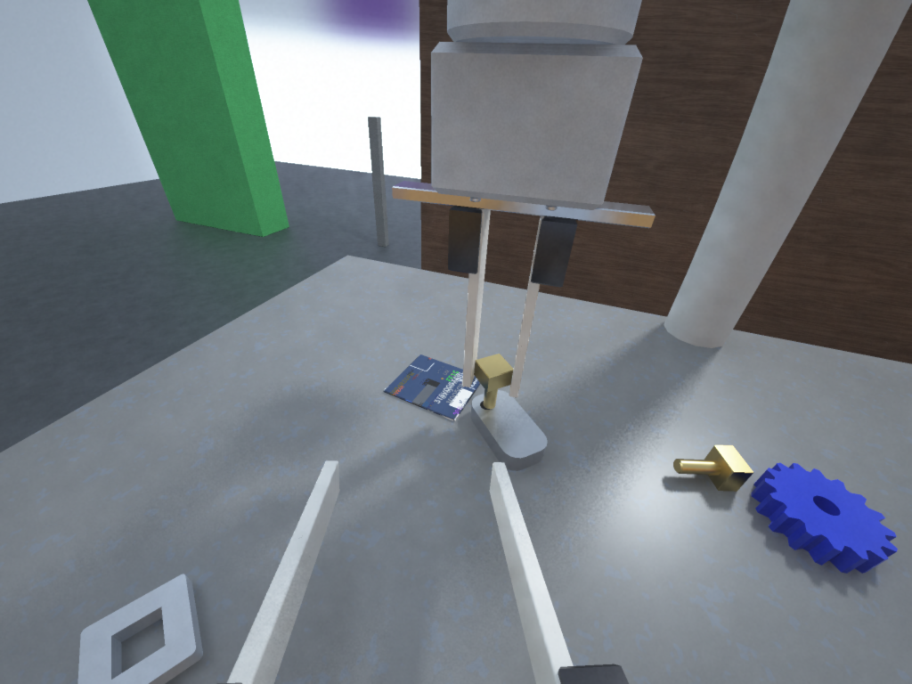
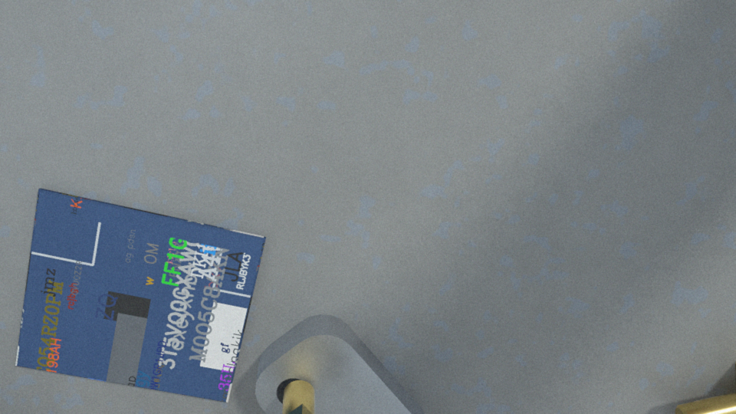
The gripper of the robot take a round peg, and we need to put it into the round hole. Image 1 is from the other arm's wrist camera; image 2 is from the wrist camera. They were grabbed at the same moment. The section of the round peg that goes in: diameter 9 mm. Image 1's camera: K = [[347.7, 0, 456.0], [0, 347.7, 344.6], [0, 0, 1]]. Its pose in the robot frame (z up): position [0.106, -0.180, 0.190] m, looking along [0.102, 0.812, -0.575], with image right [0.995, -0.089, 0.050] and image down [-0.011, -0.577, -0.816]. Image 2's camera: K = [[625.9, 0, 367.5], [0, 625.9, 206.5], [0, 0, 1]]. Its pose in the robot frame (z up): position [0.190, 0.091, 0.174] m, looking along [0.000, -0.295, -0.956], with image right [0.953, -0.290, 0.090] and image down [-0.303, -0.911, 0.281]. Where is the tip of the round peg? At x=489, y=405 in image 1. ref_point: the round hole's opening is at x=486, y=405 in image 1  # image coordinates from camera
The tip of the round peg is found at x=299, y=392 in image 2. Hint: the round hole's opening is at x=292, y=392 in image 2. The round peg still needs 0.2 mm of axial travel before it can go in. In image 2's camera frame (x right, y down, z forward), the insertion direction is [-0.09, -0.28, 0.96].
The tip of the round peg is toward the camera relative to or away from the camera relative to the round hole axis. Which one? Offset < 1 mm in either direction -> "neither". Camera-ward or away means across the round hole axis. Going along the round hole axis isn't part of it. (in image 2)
neither
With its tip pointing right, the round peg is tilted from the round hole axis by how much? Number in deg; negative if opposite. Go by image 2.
0.5
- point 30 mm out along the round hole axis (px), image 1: x=491, y=372
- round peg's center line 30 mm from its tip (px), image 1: x=493, y=373
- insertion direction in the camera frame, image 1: [-0.05, 0.82, 0.58]
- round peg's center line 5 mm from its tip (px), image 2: x=298, y=402
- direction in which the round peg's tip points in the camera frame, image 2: [-0.08, -0.30, 0.95]
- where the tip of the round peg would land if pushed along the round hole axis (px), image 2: x=299, y=391
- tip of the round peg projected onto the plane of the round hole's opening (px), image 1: x=489, y=405
